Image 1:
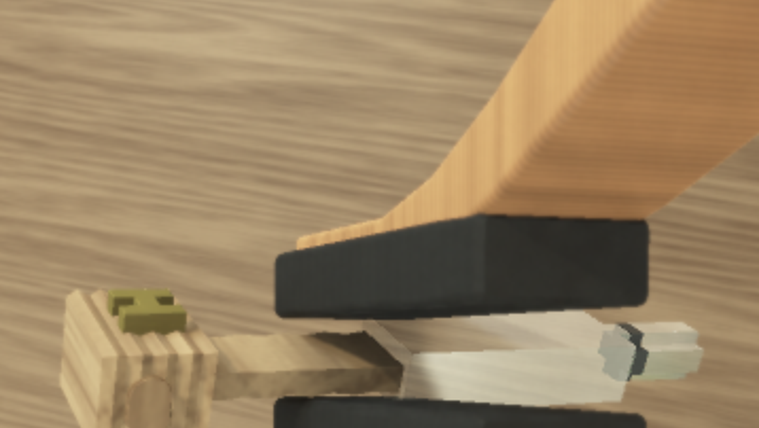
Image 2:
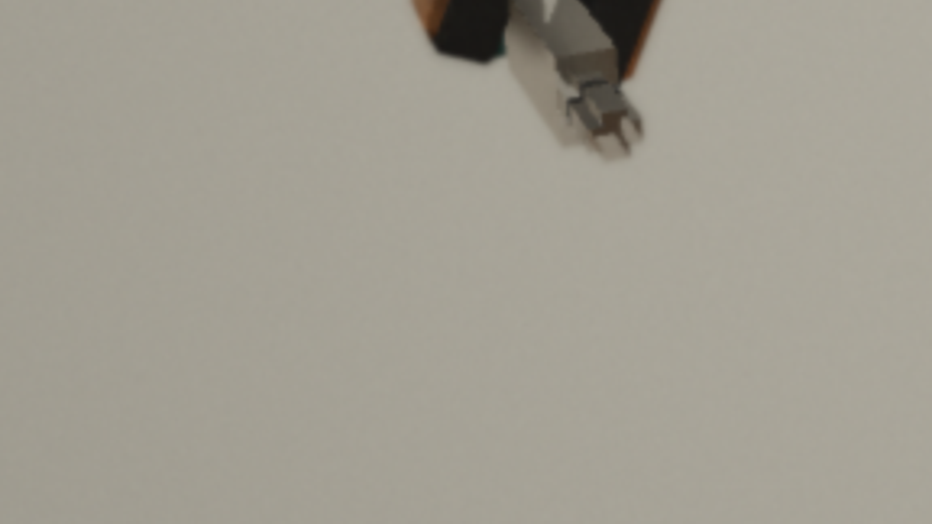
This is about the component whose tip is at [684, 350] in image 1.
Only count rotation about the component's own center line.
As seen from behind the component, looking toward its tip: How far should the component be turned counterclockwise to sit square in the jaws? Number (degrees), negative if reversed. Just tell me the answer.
25
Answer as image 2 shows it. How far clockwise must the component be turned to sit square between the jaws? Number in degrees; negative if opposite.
25
